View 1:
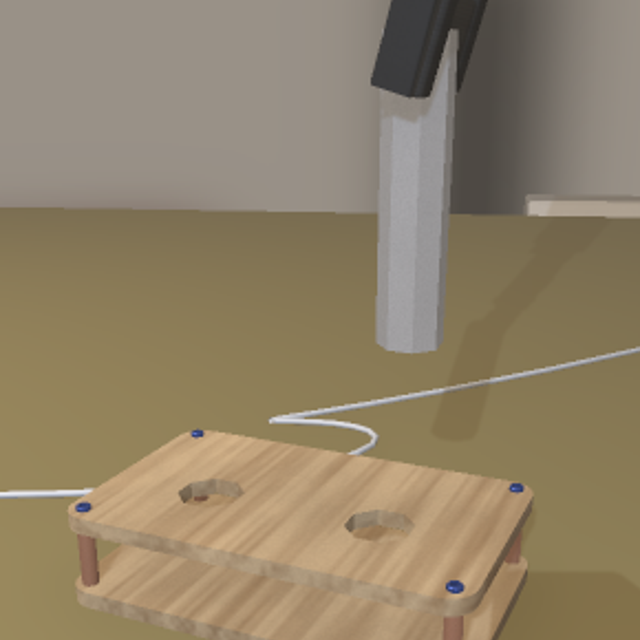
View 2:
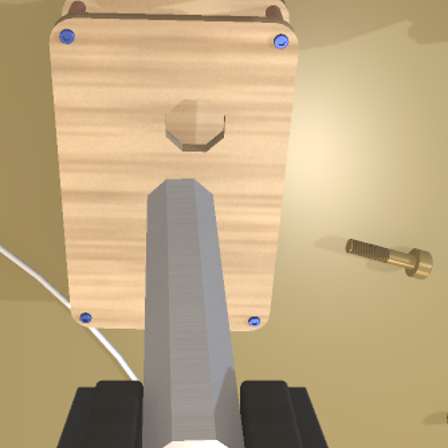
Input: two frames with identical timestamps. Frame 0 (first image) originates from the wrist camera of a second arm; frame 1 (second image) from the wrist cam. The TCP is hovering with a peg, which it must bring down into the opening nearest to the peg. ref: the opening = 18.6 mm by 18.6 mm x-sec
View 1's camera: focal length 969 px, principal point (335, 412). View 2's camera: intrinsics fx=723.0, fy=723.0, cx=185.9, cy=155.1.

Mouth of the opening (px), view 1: (379, 525)
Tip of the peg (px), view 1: (409, 342)
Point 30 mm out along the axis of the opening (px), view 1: (381, 424)
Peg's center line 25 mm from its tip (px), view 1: (412, 247)
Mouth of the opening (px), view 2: (195, 126)
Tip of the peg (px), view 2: (180, 206)
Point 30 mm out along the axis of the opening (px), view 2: (195, 177)
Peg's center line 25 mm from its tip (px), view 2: (183, 270)
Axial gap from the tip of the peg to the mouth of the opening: 5.24 cm
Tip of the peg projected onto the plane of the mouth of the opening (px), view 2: (182, 109)
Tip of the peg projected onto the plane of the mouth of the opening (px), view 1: (404, 523)

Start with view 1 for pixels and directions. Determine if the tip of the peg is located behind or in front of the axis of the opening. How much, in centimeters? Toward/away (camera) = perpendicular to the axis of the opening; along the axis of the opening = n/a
0.18 cm behind

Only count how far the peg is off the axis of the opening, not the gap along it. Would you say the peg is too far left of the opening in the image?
No

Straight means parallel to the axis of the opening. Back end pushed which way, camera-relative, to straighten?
Away from the camera.

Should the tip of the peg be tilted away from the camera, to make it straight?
No

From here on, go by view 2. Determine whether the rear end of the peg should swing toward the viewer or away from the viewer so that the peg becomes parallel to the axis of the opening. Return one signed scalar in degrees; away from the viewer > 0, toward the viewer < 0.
1.3

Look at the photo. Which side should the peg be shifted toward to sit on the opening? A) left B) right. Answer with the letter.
B

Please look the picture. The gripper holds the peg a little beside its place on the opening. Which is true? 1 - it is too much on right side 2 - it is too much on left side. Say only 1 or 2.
2

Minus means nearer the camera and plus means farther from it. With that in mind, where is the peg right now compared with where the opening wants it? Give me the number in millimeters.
-6.0 mm
